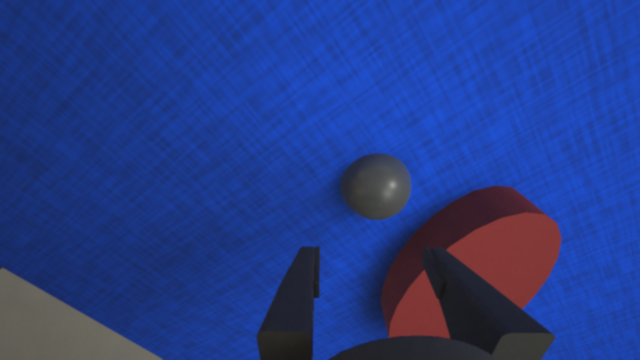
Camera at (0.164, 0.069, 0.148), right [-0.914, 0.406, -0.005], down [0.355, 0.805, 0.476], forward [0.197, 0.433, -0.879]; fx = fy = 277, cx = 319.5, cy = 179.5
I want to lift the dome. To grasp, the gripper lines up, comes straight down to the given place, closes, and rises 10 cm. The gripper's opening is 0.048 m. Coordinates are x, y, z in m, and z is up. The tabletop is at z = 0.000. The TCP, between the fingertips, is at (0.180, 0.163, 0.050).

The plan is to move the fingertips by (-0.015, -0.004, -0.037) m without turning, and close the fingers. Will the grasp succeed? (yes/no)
no

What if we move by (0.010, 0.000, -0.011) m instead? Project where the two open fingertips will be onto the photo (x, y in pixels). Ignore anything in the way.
(302, 243) and (396, 244)

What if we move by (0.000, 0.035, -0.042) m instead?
(341, 244) and (414, 244)

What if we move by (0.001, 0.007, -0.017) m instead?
(322, 240) and (413, 241)
